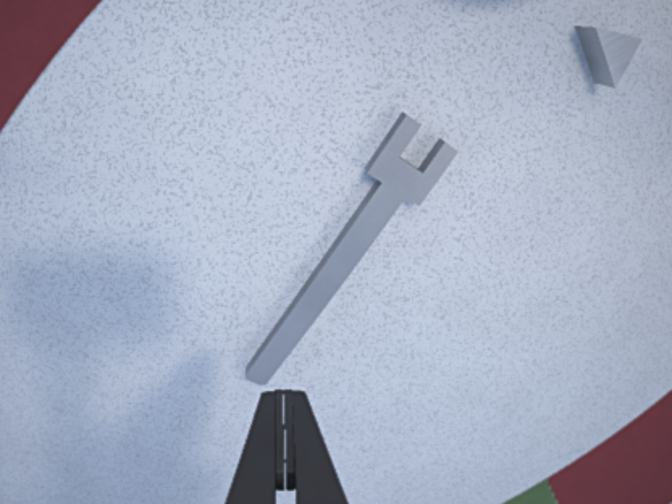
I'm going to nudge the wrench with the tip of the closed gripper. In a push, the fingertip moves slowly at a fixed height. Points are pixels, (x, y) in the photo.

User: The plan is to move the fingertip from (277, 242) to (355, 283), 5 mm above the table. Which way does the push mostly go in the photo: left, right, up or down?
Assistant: right

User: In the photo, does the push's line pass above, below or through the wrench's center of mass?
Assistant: Below it

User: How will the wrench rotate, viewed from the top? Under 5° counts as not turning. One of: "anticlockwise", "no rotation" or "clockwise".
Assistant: anticlockwise
